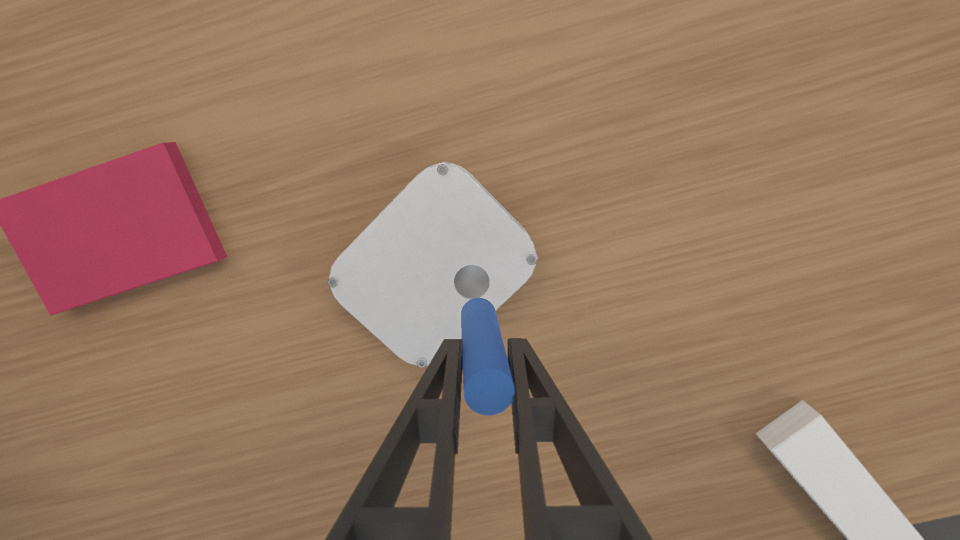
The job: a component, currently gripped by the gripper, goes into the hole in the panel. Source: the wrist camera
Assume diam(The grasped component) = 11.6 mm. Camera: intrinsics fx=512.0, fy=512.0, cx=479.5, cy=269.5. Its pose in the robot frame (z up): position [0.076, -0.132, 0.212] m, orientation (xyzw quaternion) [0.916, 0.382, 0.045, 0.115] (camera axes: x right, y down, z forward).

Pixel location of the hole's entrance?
[471, 282]

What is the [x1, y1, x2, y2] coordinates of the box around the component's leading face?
[460, 297, 495, 331]

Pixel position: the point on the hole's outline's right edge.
[489, 283]

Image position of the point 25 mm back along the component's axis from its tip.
[482, 343]

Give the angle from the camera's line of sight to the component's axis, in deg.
19.0

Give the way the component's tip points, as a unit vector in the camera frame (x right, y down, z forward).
[-0.05, -0.24, 0.97]

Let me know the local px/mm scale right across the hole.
2.5

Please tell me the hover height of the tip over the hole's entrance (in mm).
36

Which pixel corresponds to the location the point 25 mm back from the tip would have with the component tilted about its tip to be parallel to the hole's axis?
[477, 343]

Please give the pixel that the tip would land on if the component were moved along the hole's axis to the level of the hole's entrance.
[479, 284]

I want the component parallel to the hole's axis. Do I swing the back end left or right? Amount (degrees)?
3.0° left

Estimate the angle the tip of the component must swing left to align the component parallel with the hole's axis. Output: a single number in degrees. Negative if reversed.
-3.0

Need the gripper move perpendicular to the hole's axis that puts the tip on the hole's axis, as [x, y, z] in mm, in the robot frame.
[-2.8, -1.4, 0.0]

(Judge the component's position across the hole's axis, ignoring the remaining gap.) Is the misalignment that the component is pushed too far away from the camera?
Yes

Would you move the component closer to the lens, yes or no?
Yes

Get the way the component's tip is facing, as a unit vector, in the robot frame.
[-0.03, -0.04, -1.00]
